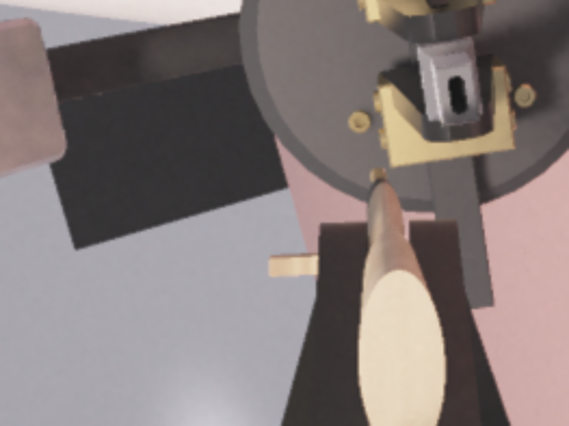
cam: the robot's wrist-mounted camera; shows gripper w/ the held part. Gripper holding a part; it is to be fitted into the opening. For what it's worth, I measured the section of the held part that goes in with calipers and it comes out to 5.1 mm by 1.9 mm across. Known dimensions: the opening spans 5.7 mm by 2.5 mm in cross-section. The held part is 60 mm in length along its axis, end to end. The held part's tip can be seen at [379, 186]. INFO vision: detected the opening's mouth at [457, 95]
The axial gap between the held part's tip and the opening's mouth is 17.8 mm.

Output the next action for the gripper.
Roll the part 6 deg counterclockwise, as seen from its rear end. Shift the part 11.5 mm right and 8.9 mm up in the image. Then slide it straight in.
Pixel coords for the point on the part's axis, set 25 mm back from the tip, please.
[385, 238]
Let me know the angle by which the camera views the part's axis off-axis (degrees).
13 deg
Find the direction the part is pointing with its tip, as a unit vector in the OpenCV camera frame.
[-0.05, -0.18, 0.98]
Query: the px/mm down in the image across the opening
6.9
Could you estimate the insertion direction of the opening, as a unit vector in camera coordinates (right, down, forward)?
[-0.03, -0.21, 0.98]
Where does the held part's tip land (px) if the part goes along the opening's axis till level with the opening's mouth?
[378, 155]
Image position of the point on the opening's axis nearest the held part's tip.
[468, 117]
